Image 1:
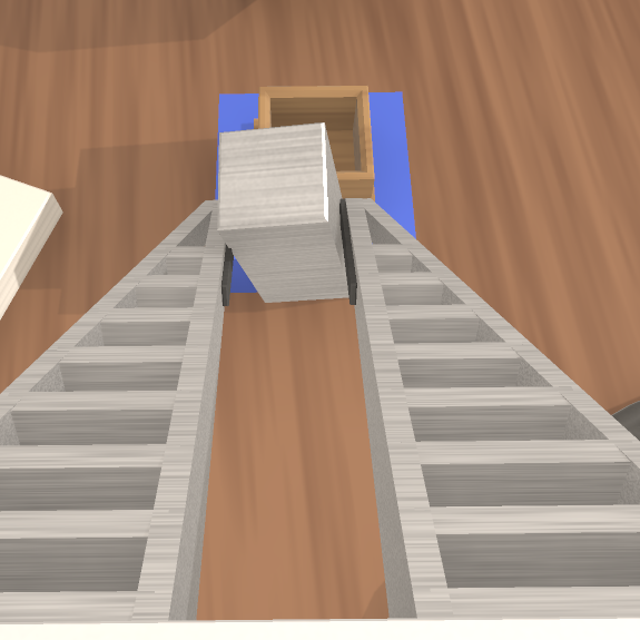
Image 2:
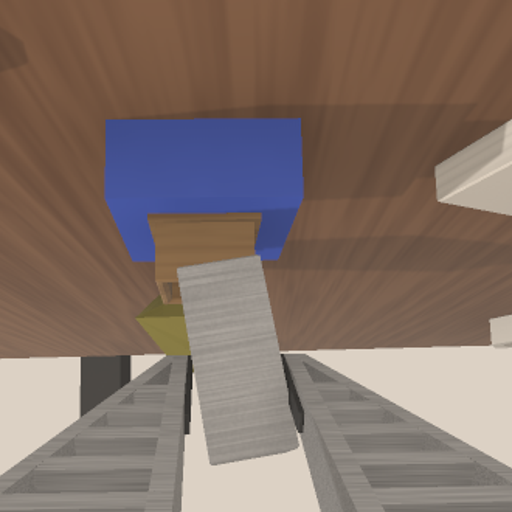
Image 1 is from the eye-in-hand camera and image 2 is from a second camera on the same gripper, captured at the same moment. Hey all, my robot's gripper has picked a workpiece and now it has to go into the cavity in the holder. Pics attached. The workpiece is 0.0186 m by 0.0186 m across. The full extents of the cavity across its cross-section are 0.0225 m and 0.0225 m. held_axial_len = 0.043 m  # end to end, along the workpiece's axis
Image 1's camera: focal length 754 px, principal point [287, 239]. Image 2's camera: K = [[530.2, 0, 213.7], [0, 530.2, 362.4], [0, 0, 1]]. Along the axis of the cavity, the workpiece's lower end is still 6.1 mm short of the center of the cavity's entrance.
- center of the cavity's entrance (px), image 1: [314, 130]
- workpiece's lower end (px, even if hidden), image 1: [306, 260]
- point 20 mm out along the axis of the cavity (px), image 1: [317, 79]
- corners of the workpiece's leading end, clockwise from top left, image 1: [267, 226], [344, 220], [348, 295], [268, 301]
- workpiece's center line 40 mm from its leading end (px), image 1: [274, 182]
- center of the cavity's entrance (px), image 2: [205, 293]
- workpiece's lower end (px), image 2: [217, 275]
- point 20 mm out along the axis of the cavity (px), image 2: [206, 357]
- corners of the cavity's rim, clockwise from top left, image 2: [166, 283], [244, 282], [239, 301], [172, 302]
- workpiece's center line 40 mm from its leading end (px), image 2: [249, 443]
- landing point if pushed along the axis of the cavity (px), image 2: [217, 251]
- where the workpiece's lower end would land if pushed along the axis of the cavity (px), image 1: [306, 271]
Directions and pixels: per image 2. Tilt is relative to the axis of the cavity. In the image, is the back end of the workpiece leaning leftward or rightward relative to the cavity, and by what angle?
Rightward, 9°
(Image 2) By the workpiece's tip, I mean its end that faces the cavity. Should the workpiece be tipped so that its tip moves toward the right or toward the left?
Its tip should move toward the right.
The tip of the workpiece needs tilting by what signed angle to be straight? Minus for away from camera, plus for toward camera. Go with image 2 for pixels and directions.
+5°
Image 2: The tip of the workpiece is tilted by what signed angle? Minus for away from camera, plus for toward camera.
-5°
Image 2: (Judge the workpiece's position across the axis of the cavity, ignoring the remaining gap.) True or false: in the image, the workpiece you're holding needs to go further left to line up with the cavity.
True
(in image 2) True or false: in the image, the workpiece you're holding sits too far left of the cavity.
False
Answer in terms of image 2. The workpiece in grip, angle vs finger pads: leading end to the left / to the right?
left
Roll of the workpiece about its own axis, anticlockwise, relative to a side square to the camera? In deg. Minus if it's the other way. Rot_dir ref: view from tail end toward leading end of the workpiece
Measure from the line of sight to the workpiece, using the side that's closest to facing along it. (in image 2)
-4
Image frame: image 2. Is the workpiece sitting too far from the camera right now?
No
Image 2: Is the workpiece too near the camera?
Yes
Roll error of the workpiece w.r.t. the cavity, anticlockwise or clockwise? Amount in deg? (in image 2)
0°
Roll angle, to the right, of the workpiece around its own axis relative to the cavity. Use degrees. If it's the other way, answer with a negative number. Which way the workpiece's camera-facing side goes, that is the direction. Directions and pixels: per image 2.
0
